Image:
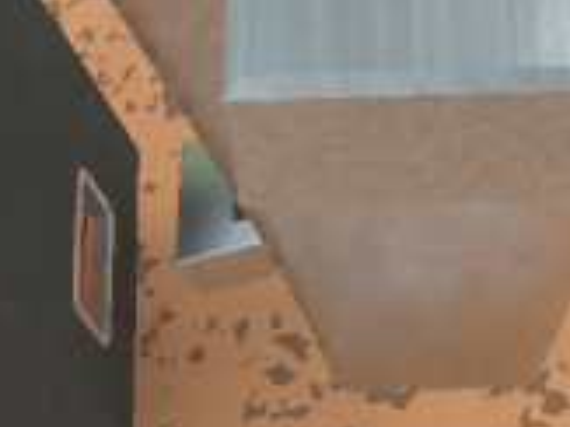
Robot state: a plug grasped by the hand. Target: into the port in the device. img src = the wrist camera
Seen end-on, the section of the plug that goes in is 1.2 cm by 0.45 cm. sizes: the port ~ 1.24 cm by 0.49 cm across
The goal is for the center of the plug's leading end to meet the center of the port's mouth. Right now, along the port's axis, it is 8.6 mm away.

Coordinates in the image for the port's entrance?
[93, 256]

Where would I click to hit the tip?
[190, 216]

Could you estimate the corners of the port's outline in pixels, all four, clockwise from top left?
[82, 176], [108, 213], [104, 338], [77, 303]

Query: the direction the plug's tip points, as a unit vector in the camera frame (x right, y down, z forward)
[-0.93, 0.21, 0.29]

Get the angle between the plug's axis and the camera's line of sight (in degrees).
67

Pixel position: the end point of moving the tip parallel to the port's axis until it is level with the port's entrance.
[87, 241]

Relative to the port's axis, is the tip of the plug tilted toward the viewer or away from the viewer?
Away

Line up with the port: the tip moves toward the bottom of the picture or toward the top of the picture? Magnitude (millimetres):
1.2 mm down

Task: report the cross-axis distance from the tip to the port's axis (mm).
1.4
